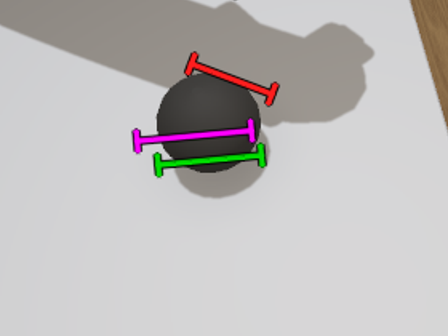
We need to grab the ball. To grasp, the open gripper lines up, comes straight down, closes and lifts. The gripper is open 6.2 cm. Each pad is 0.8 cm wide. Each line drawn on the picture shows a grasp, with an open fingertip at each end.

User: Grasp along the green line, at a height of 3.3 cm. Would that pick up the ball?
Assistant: No.
